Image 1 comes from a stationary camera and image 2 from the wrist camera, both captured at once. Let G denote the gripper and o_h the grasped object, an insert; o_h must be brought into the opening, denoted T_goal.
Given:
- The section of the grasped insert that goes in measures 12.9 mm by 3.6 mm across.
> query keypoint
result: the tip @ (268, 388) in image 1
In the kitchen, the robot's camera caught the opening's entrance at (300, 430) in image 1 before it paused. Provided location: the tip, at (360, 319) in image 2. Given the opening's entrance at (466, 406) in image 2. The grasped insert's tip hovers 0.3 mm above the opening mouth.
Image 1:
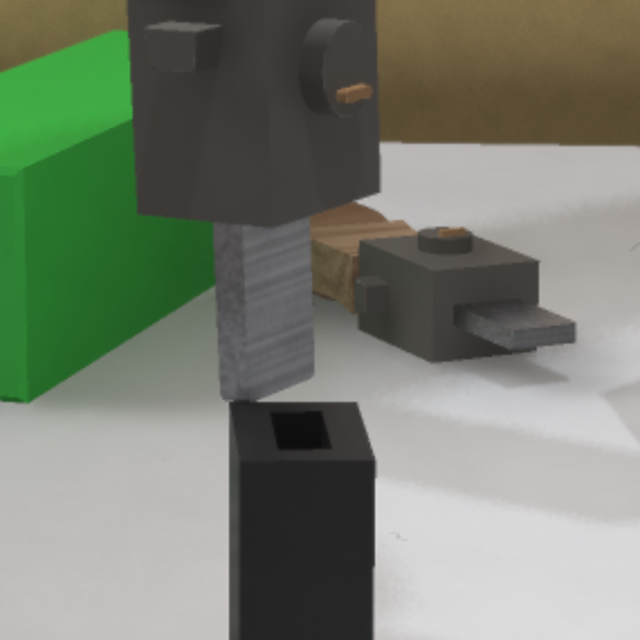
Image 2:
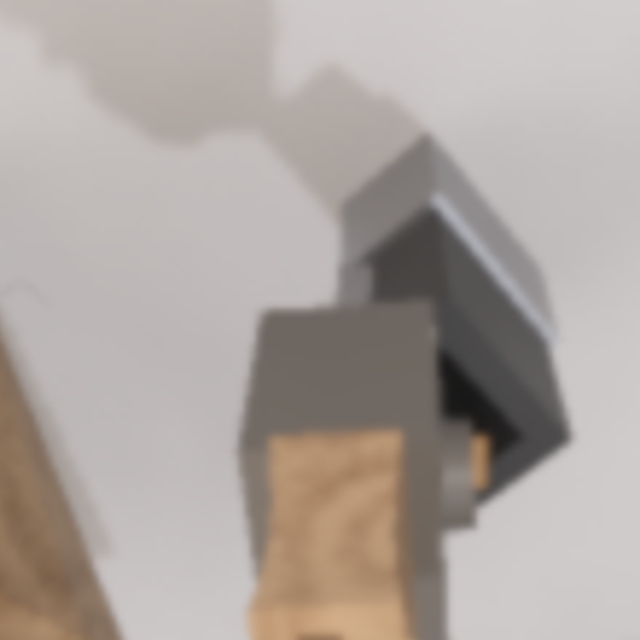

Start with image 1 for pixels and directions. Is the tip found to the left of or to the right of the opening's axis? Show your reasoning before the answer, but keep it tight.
Tip at (268, 388), opening at (300, 430)
Gap along the axis ≈ 0.3 mm
Pushed straight in, it lands at (268, 391)
Its miss has a component of 32.1 px to the left
Scale that way ≈ 9.74 px/mm
Offset = 32.1 / 9.74 = 3.3 mm
So: left

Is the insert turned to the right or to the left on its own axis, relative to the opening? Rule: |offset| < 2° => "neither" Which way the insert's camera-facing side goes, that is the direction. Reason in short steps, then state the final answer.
Across its tip, its midline runs from (254, 386) to (282, 390)
Matched to the opening, that would run from (252, 389) to (284, 388)
So it's rolled about 36° to the left
So: left

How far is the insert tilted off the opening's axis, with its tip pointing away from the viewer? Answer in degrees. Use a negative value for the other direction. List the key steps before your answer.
Tip at (268, 388)
30 mm back along its center line: (257, 106)
If it were straight, that would be at (269, 106)
The difference has a component of 0.3 px away from the viewer
At about 1.65 px/mm, that's 0.3 / 1.65 = 0.2 mm
Its rear end leans asin(0.2 / 30) = 0° that way
So: 0

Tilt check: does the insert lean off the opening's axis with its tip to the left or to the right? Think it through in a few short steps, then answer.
Tip at (268, 388)
30 mm back along its center line: (257, 106)
If it were straight, that would be at (269, 106)
The difference has a component of 11.6 px to the left
At about 9.8 px/mm, that's 11.6 / 9.8 = 1.2 mm
Its rear end leans asin(1.2 / 30) = 2° that way, so its tip points to the right
So: right

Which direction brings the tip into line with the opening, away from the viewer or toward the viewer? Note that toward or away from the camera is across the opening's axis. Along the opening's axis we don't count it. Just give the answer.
toward

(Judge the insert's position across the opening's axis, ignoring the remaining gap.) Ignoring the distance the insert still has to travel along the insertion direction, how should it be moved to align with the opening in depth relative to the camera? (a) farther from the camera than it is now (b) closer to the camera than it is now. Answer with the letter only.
b
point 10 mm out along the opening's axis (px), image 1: (300, 334)
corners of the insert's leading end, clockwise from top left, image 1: (222, 400), (285, 374), (312, 377), (250, 403)
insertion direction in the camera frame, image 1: [-0.04, 0.96, 0.29]
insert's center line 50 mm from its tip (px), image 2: (346, 576)
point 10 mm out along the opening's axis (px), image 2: (472, 449)
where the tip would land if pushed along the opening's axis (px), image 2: (360, 318)

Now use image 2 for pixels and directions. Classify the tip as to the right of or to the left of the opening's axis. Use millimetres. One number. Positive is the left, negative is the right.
+10.7

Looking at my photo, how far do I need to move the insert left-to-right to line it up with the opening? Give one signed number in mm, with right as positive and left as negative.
+10.7 mm
